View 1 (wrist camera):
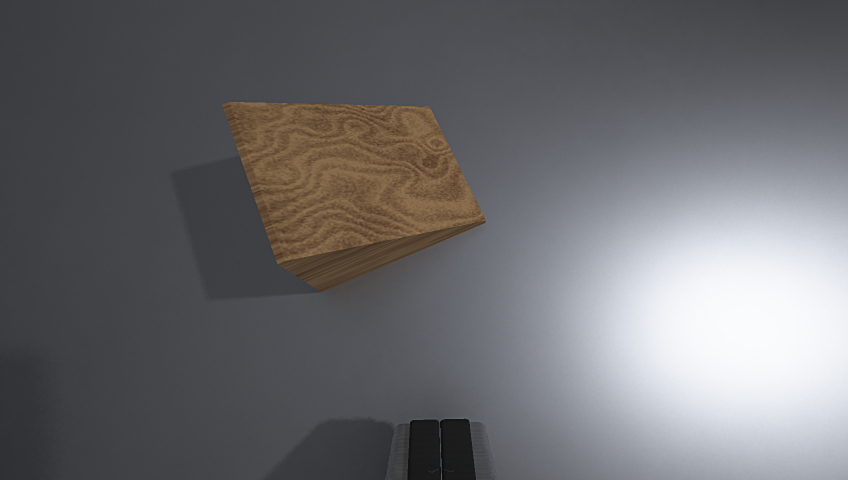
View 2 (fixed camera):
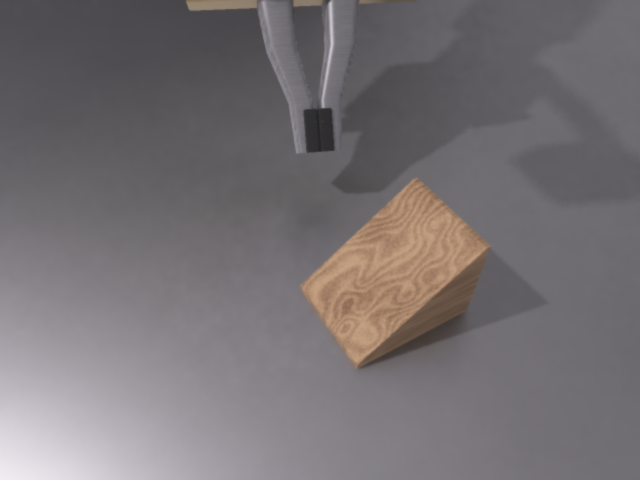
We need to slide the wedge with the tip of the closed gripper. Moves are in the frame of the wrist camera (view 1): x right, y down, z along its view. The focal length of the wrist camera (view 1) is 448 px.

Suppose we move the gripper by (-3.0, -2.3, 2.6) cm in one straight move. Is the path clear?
Yes

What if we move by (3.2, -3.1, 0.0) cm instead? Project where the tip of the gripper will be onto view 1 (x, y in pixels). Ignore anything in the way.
(566, 321)
